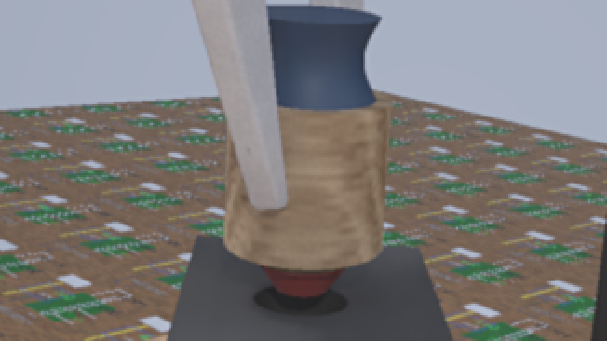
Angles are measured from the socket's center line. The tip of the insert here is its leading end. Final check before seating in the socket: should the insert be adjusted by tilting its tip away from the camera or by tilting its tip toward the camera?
It should be adjusted by tilting its tip 2.6° toward the camera.
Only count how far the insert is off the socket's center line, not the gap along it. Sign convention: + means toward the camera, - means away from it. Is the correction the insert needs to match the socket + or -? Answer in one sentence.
The correction is +.
